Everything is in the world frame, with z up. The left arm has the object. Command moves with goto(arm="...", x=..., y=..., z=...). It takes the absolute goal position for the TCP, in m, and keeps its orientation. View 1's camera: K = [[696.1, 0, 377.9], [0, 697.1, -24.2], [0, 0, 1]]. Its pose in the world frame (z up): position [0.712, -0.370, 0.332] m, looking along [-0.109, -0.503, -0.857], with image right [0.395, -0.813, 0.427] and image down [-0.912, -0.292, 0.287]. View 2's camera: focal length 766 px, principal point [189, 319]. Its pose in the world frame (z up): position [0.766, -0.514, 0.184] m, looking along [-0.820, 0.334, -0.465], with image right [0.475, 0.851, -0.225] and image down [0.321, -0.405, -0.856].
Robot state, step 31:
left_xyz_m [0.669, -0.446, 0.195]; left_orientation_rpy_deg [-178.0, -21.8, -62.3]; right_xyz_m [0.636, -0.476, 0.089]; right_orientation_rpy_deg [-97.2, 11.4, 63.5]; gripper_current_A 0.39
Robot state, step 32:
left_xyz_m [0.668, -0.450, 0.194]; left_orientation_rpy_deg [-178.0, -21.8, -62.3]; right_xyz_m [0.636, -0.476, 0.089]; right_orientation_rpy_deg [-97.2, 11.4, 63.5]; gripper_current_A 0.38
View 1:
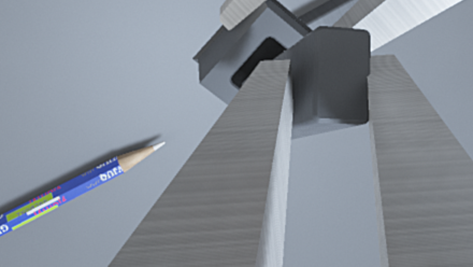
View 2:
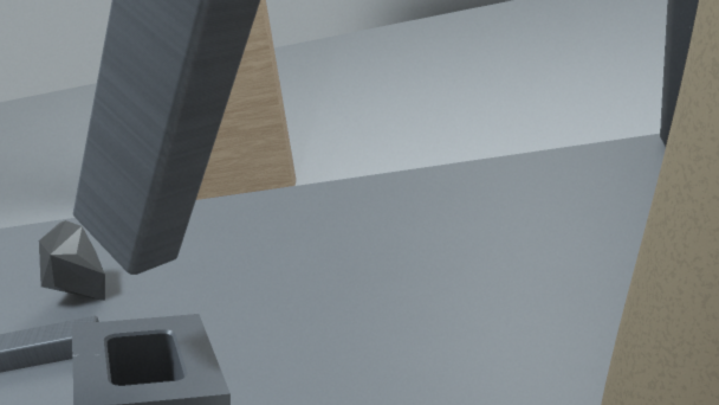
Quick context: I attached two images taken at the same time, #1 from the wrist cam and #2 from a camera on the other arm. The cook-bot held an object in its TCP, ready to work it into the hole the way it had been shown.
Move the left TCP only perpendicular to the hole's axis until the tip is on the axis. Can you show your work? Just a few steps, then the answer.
Now at [0.668, -0.450, 0.194]
Move by [0.008, -0.001, 0.000]
x: 0.668 + 0.008 = 0.676
y: -0.450 - 0.001 = -0.451
z: 0.194 + 0.000 = 0.194
Answer: goto(arm="left", x=0.676, y=-0.451, z=0.194)
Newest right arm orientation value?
[-97.2, 11.4, 63.5]
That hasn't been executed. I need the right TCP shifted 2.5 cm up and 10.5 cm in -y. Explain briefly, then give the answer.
Now at [0.636, -0.476, 0.089]
Move by [0.000, -0.105, 0.025]
x: 0.636 + 0.000 = 0.636
y: -0.476 - 0.105 = -0.581
z: 0.089 + 0.025 = 0.114
Answer: goto(arm="right", x=0.636, y=-0.581, z=0.114)
